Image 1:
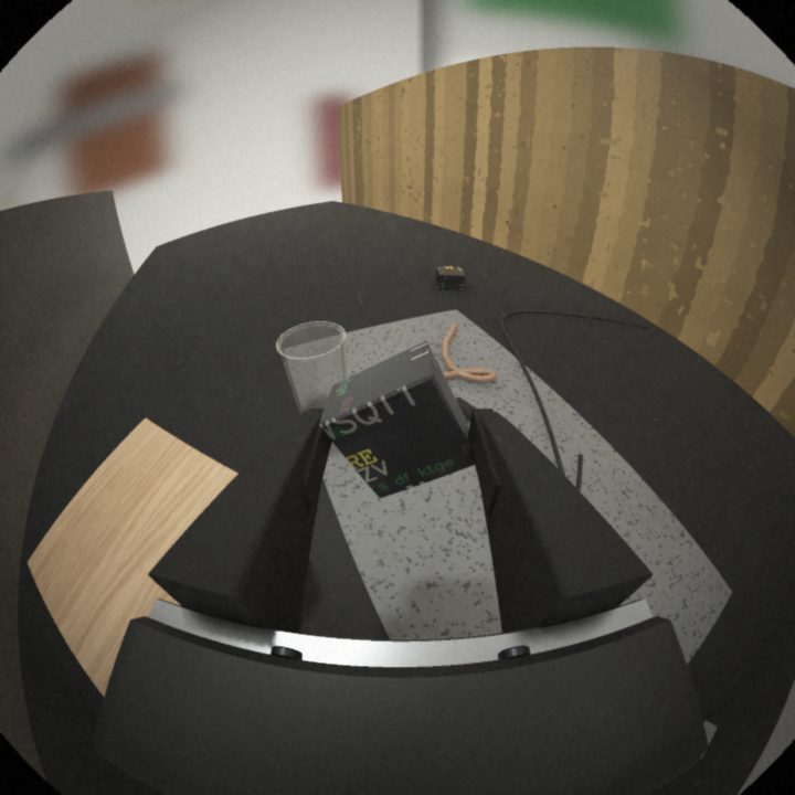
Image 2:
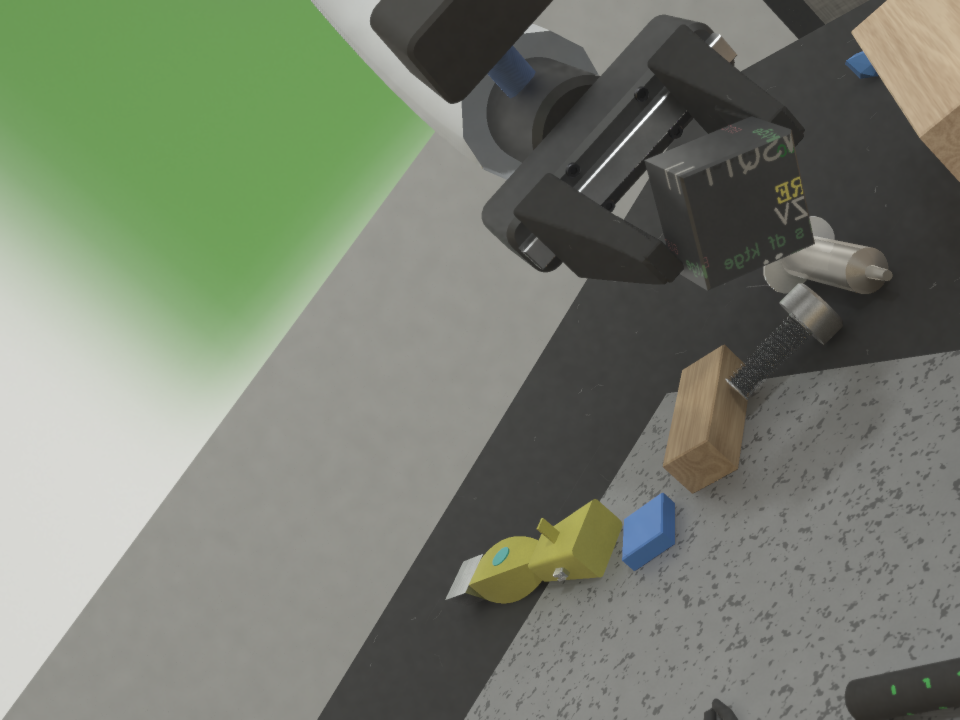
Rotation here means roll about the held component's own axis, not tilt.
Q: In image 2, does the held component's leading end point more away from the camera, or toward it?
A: Toward
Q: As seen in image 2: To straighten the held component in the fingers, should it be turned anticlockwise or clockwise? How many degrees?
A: Anticlockwise, 27 degrees
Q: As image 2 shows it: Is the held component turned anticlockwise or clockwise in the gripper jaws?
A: Clockwise
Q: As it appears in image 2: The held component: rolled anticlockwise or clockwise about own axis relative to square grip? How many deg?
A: Clockwise, 27 degrees
